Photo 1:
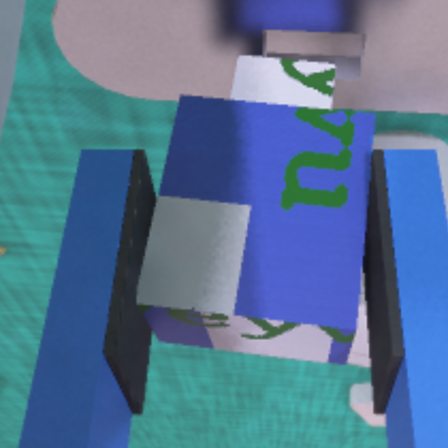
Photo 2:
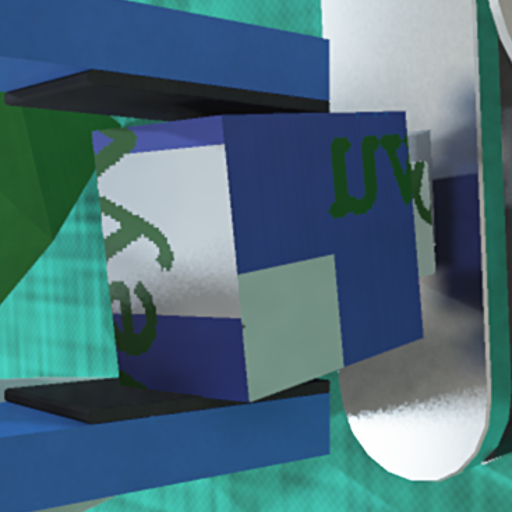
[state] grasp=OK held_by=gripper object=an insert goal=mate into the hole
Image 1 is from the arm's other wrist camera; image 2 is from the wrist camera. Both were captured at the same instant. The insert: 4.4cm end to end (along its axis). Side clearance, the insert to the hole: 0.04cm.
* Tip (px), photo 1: (287, 77)
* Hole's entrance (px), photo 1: (313, 55)
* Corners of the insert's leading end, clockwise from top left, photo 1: (241, 54), (333, 63), (330, 98), (244, 89)
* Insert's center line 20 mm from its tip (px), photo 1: (271, 185)
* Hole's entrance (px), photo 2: (402, 189)
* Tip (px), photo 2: (402, 218)
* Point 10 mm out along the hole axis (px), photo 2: (355, 190)
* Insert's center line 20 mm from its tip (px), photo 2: (311, 234)
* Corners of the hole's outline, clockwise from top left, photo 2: (371, 135), (430, 129), (435, 245), (376, 245)
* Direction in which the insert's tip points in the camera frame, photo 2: [0.57, -0.13, 0.81]
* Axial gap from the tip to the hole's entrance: 0.29 cm
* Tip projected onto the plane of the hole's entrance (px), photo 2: (415, 217)
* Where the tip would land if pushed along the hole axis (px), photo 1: (288, 63)
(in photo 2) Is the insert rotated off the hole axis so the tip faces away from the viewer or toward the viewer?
Away
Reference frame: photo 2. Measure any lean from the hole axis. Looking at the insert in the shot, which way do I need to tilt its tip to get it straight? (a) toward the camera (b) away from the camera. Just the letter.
a
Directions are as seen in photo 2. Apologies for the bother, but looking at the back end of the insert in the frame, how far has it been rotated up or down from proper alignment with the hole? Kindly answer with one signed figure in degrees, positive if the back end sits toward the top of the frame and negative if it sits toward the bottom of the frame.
-4°
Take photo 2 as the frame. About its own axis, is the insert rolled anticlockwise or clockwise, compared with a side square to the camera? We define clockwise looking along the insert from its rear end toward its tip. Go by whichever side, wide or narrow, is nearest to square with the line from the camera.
Clockwise
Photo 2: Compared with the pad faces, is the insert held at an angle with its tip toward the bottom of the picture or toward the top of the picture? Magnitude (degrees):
Up, 7°
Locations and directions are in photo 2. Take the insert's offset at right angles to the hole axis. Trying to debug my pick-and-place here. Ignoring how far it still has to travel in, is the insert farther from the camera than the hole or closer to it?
Closer
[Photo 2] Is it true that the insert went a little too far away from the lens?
No
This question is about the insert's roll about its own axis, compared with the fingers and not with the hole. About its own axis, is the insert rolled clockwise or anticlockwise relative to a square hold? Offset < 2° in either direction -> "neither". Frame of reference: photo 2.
neither
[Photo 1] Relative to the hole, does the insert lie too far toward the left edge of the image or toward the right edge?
It lies too far toward the left edge.
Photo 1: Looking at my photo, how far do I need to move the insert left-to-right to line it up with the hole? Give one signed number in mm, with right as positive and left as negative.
+4.0 mm
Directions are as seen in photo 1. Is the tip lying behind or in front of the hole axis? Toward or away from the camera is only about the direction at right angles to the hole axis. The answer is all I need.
Behind
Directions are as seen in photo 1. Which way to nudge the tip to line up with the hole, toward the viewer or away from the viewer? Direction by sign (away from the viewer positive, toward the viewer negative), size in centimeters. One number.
-0.23
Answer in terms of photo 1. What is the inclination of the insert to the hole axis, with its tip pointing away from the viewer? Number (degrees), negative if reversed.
-5
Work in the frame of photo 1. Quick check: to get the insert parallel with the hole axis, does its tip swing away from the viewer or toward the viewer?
Away
